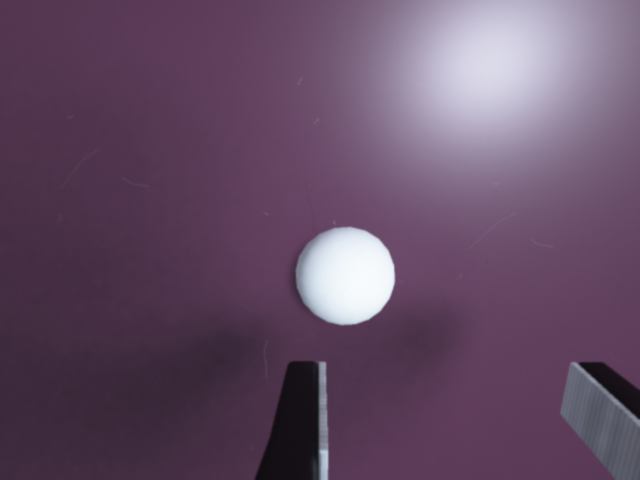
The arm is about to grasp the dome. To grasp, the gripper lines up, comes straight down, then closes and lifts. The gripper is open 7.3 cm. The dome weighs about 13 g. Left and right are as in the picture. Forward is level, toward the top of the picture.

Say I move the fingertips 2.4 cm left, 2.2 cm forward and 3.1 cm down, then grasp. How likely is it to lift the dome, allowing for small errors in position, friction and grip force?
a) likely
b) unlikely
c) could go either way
b

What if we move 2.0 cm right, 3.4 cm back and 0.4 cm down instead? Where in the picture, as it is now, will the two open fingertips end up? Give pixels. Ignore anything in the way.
[384, 466] and [600, 466]

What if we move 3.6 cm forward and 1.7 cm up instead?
[326, 303] and [632, 305]

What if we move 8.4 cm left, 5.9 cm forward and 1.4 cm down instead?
[43, 186] and [289, 187]

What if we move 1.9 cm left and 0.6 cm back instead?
[264, 405] and [500, 405]

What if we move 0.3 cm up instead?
[325, 393] and [570, 394]

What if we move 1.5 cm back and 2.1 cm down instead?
[323, 386] and [523, 387]

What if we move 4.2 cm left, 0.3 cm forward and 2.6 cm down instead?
[209, 335] and [409, 336]

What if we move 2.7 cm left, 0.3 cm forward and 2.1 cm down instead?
[246, 341] and [452, 341]
